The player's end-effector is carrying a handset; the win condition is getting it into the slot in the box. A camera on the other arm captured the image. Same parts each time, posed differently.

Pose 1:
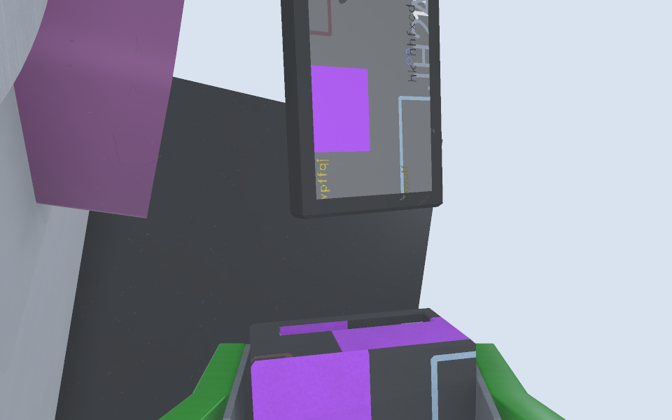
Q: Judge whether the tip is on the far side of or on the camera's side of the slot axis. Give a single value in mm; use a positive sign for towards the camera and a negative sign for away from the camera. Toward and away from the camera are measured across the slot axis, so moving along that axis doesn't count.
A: +12.3
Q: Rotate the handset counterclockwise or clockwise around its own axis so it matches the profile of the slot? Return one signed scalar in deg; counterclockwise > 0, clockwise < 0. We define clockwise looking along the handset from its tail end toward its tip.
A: -18.4
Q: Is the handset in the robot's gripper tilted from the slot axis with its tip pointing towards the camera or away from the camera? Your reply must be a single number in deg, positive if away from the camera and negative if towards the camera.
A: 0.0
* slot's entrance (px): (355, 322)

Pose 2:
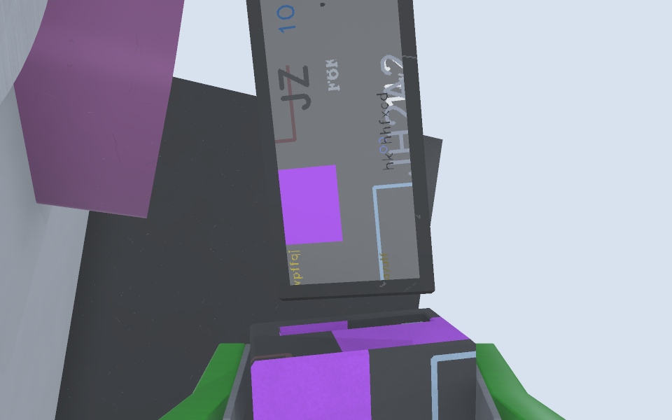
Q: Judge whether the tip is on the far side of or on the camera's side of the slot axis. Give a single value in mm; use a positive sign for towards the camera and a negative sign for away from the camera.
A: +7.6
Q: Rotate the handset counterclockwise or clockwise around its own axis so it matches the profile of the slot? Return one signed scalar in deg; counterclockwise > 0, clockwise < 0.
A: +18.9
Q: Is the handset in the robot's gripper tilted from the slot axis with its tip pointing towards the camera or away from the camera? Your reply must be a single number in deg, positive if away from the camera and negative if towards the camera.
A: +0.8
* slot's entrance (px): (355, 322)

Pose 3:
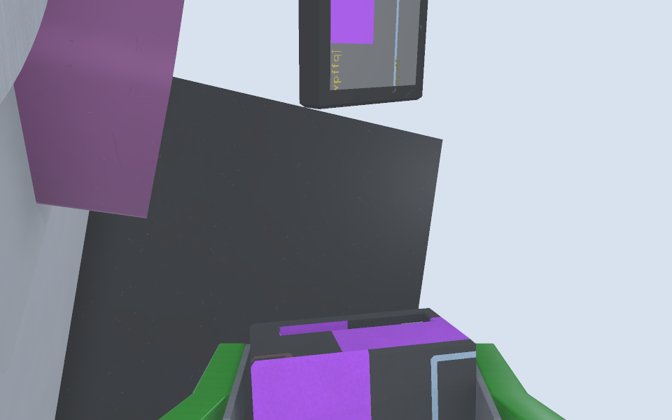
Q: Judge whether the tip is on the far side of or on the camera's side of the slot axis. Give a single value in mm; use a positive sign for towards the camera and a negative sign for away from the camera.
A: -0.4
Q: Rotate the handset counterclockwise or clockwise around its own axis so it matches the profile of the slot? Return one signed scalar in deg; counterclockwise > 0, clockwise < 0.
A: -34.3
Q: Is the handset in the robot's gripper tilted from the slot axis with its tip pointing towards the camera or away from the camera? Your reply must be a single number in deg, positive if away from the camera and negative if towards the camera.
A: +12.3
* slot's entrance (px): (355, 322)

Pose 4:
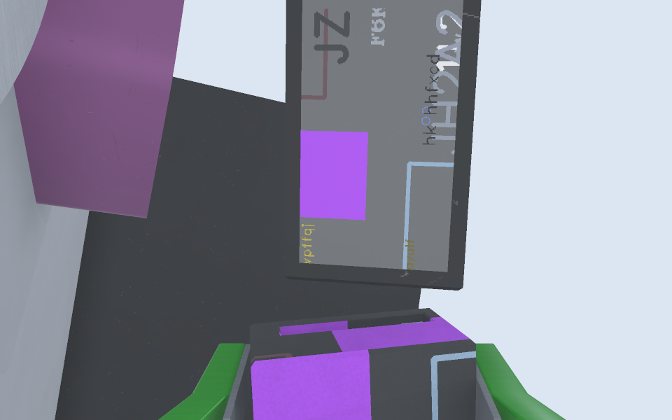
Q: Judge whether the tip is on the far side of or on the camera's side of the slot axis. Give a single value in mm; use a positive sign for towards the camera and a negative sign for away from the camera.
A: +24.2
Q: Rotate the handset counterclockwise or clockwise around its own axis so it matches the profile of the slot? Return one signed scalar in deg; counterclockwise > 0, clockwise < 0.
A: +18.8
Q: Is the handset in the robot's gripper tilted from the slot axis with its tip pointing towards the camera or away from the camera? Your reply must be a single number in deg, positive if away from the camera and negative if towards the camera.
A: +3.7
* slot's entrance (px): (355, 322)

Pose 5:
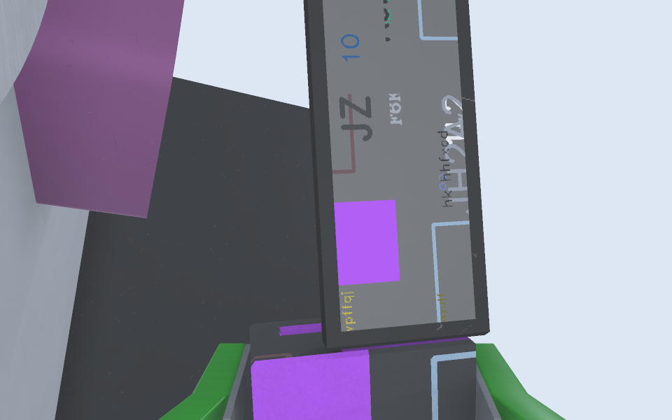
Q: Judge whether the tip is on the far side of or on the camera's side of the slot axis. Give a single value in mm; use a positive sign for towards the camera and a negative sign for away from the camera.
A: +18.2
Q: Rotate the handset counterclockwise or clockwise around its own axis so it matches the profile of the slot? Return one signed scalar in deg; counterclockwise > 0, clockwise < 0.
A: -0.5
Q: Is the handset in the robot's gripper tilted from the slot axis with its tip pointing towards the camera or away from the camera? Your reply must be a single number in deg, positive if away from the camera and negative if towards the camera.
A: -6.5
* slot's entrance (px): (355, 322)

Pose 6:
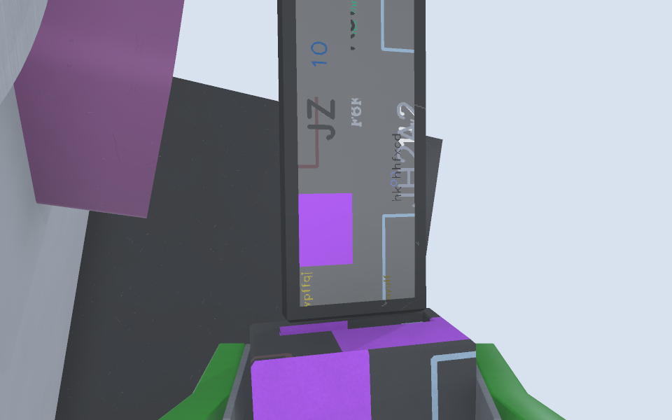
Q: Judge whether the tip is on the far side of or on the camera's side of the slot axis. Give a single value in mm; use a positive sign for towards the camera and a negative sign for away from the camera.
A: -3.2
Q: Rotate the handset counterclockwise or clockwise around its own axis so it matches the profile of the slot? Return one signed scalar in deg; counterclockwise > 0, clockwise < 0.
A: -6.4
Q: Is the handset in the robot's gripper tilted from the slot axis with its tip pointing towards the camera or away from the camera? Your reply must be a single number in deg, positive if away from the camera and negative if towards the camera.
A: -2.2
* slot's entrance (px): (355, 322)

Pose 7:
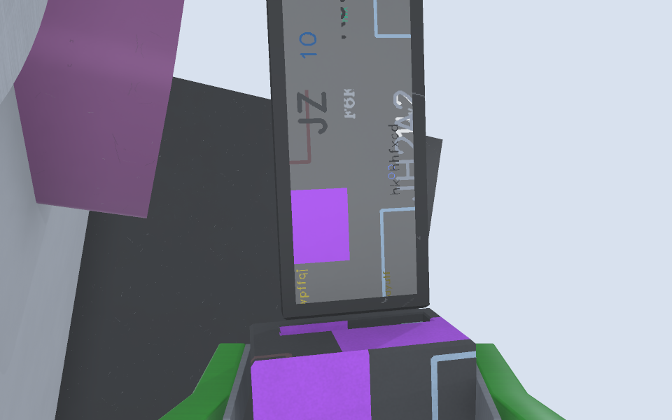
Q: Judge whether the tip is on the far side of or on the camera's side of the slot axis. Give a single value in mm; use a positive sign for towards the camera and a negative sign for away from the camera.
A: 0.0
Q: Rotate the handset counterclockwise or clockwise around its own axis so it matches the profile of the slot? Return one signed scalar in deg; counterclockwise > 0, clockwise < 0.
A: 0.0
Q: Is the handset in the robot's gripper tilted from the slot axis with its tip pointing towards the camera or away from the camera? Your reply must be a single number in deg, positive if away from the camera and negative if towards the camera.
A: 0.0
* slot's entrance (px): (355, 322)

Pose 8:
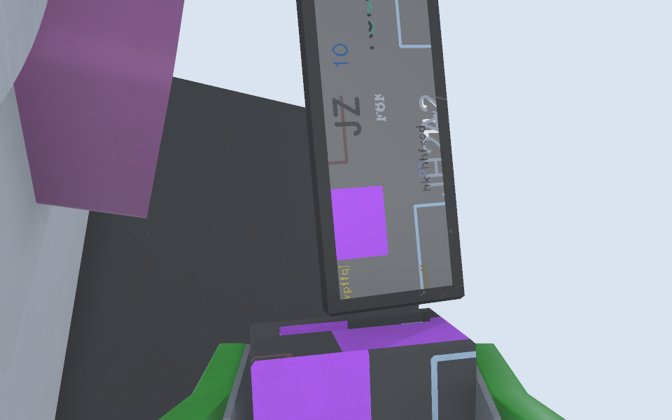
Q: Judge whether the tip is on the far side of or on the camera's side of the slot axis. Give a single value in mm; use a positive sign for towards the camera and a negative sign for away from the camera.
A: -6.0
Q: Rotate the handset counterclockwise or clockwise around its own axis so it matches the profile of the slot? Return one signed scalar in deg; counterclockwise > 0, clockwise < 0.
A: -4.3
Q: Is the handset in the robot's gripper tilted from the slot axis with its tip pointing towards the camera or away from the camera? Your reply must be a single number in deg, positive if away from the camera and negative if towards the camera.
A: -5.5
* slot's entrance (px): (355, 322)
